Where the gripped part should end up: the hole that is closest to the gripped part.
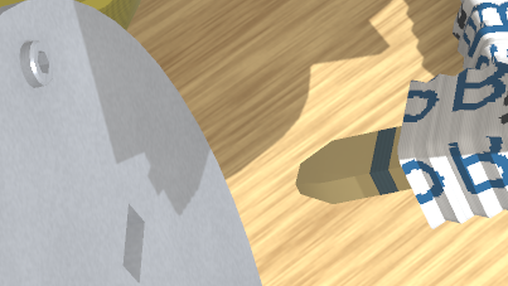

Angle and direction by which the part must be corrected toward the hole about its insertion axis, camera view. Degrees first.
17.4° counterclockwise

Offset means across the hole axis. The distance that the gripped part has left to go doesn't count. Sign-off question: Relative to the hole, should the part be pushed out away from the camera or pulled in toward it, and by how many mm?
Out away from the camera, 0.6 mm

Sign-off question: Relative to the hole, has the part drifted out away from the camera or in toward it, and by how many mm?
In toward the camera, 0.6 mm

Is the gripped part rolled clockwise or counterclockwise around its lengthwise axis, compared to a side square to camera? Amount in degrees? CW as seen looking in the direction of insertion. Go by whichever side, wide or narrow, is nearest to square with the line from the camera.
Counterclockwise, 36.0°

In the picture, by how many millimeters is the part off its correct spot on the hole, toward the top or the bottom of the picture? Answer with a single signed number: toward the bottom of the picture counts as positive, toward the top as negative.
-3.9 mm
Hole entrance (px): [134, 243]
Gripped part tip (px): [300, 178]
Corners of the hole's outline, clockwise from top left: [128, 203], [144, 221], [139, 283], [122, 265]
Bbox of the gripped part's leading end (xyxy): [295, 163, 305, 194]
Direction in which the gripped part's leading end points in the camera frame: [-0.85, 0.23, 0.46]
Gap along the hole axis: 24.6 mm
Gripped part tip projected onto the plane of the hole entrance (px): [125, 214]
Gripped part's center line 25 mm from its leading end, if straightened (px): [491, 139]
